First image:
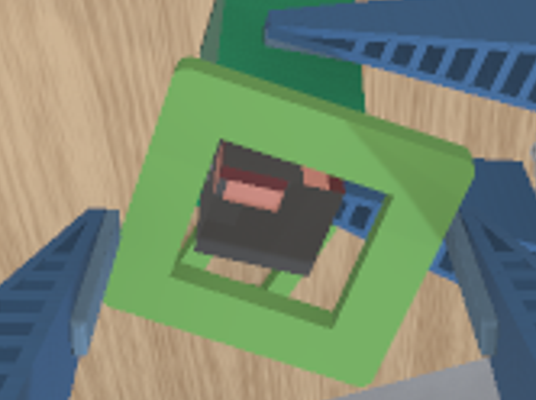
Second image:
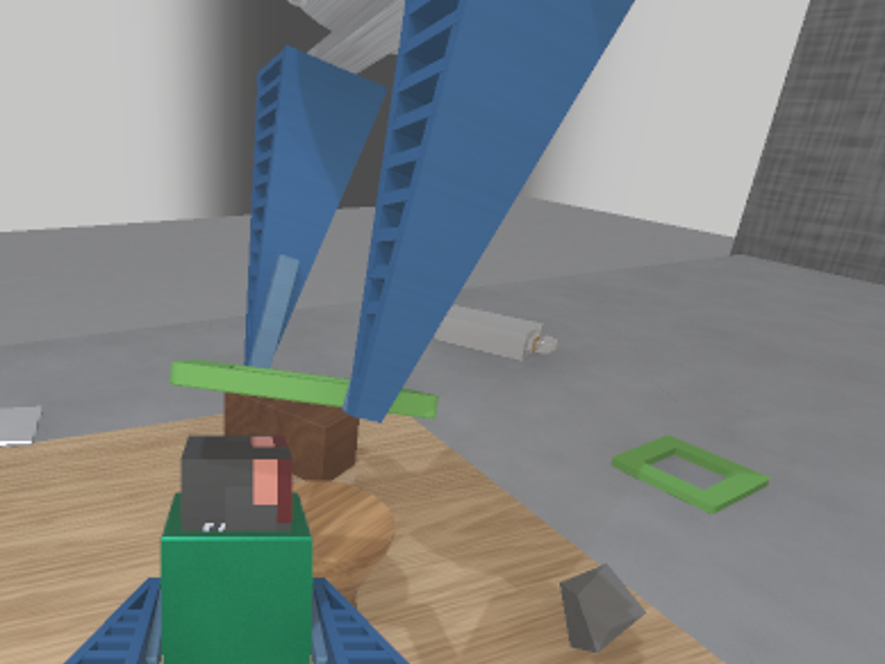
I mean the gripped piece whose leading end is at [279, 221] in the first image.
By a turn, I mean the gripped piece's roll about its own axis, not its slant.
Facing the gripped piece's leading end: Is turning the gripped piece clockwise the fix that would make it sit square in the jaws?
Yes
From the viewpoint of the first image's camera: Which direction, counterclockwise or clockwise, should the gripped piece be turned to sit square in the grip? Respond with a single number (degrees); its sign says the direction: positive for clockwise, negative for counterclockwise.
-19
